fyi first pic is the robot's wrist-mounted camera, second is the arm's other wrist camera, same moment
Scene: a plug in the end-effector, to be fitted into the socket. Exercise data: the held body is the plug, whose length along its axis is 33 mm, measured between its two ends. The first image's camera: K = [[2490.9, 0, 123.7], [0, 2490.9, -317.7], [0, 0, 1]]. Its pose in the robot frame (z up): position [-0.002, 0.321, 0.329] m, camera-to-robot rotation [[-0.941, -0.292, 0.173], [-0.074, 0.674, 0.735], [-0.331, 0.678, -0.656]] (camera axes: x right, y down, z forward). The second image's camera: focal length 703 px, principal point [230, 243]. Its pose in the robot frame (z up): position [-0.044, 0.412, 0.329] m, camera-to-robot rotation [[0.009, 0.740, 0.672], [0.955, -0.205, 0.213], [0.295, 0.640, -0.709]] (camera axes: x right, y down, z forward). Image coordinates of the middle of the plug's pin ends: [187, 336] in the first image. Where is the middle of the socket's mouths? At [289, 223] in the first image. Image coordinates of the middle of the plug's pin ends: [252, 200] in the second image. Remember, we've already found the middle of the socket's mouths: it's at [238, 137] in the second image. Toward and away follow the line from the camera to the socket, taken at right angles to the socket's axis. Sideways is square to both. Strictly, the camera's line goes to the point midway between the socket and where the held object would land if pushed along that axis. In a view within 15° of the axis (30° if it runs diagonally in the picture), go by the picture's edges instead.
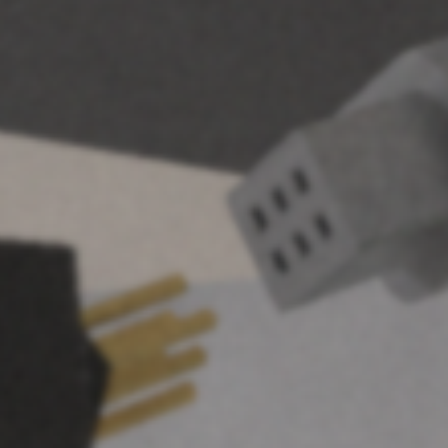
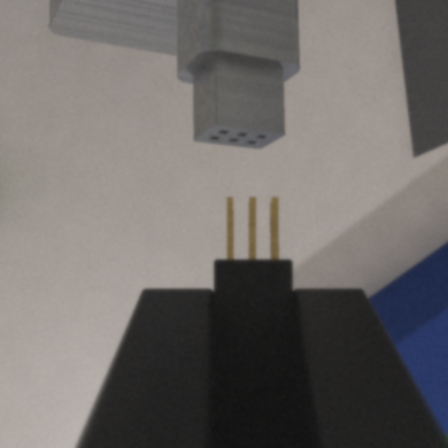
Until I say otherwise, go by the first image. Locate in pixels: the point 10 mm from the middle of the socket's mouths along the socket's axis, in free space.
[130, 280]

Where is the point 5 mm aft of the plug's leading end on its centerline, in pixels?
[105, 369]

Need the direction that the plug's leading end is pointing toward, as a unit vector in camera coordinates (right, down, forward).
[0.81, -0.17, 0.56]

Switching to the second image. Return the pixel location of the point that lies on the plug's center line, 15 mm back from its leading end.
[252, 330]

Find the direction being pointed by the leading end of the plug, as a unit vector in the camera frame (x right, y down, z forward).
[0.00, -0.99, 0.17]

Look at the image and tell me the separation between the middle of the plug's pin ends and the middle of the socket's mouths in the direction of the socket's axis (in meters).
0.0085

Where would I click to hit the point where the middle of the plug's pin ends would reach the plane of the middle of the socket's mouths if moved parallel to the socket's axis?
[250, 129]

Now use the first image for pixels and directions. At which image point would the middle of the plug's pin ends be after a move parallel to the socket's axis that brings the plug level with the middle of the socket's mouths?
[322, 285]

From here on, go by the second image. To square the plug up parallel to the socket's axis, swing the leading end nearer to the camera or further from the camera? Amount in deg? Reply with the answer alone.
1.4 deg nearer

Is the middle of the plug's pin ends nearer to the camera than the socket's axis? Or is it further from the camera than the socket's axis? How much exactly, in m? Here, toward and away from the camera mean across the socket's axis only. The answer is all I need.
0.0034 m nearer

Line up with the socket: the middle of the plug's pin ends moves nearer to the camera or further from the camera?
Further

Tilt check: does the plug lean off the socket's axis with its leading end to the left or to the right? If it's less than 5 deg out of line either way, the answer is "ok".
ok

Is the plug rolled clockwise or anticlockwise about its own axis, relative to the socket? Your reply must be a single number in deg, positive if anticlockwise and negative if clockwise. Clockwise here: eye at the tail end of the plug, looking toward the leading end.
25.1

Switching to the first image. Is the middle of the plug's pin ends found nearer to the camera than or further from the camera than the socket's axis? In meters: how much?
0.0009 m nearer

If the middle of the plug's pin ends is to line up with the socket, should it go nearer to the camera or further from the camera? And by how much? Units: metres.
0.0009 m further
